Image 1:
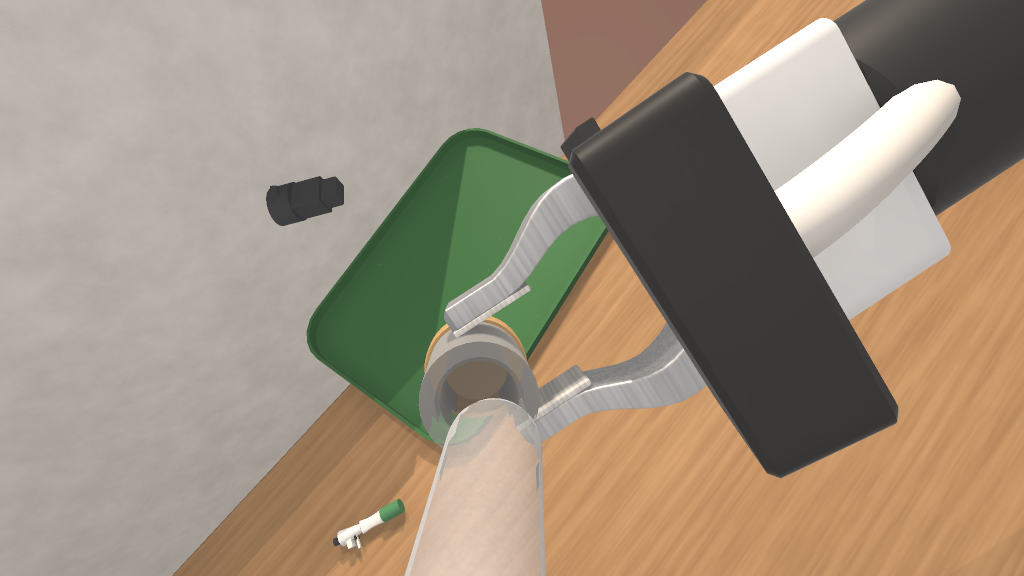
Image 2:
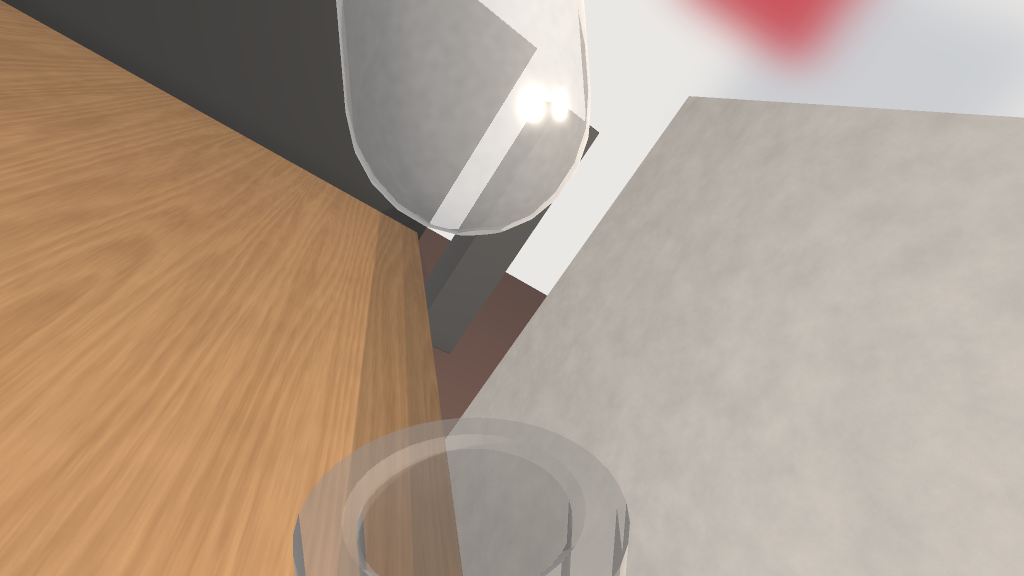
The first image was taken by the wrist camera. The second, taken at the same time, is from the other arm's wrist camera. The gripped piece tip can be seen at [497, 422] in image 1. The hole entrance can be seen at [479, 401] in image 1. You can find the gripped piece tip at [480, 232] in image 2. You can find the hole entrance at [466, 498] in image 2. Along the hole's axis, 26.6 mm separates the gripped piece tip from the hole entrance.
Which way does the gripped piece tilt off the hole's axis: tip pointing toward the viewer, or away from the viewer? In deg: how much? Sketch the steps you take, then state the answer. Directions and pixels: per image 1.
Tip at [497, 422]
30 mm back along its center line: [482, 534]
If it were straight, that would be at [511, 496]
The difference has a component of 36.1 px away from the viewer
At about 6.72 px/mm, that's 36.1 / 6.72 = 5.4 mm
Its back end leans asin(5.4 / 30) = 10° that way, so its tip points toward the viewer
Final answer: 10 degrees toward
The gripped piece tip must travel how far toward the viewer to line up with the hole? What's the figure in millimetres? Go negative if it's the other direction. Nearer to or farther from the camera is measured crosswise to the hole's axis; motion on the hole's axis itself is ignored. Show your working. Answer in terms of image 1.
Image 1: tip at [497, 422], hole at [479, 401]
Image 2: tip at [480, 232], hole at [466, 498]
Let g be the gap along the axis, d the offset away from image 1's camera, and s the offset to the right in image 1
s ≈ 3.2 mm
In image 1 it looks 4.5 mm out along the axis: 0.3 g + 0.95 d - 0.04 s = 4.5
In image 2 it looks 18.3 mm out along the axis: 0.79 g + 0.33 d - 0.52 s = 18.3
Solving: g = 26.8 mm, d = -3.6 mm
Final answer: -3.6
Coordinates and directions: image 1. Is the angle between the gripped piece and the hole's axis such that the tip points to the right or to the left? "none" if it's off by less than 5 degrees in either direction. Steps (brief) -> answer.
Tip at [497, 422]
30 mm back along its center line: [482, 534]
If it were straight, that would be at [511, 496]
The difference has a component of 34.2 px to the left
At about 7.07 px/mm, that's 34.2 / 7.07 = 4.8 mm
Its back end leans asin(4.8 / 30) = 9° that way, so its tip points to the right
Final answer: Right
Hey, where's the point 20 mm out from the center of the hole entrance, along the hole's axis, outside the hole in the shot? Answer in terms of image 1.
[482, 429]
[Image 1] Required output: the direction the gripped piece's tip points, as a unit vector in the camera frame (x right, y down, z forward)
[0.04, -0.27, 0.96]
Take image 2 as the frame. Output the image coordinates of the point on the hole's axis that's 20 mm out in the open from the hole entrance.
[463, 301]
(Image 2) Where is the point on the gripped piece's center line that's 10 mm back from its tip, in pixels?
[469, 99]
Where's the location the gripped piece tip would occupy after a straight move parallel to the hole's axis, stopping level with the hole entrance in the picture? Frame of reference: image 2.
[481, 531]
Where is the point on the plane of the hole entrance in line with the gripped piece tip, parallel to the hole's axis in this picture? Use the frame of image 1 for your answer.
[490, 385]
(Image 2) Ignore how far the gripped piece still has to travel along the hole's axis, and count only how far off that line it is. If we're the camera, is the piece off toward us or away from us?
toward us
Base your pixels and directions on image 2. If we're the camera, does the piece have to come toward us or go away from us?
away from us
